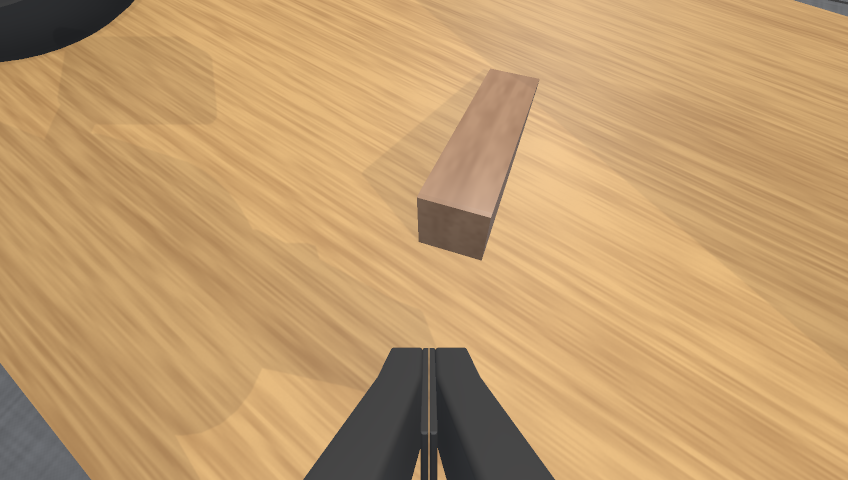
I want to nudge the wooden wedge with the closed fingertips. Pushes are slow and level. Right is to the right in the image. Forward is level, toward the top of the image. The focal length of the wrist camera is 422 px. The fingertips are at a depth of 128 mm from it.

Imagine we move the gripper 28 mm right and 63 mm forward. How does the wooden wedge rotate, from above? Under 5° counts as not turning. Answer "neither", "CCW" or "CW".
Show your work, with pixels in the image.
The push goes from [428, 378] to [500, 208].
In the image, it goes mostly up.
The center of mass is at [479, 161].
The push's line passes right of the center of mass.
Pushing up, right of the center of mass, turns it counterclockwise.
Answer: CCW
